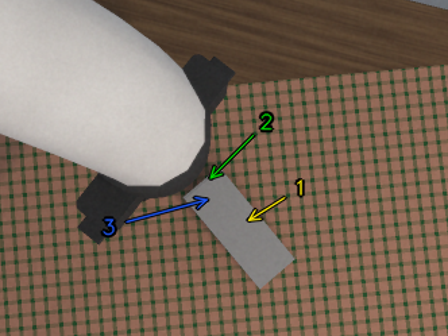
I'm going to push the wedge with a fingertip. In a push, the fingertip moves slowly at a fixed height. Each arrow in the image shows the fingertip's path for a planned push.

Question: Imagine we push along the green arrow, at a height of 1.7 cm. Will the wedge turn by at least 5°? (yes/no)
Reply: yes
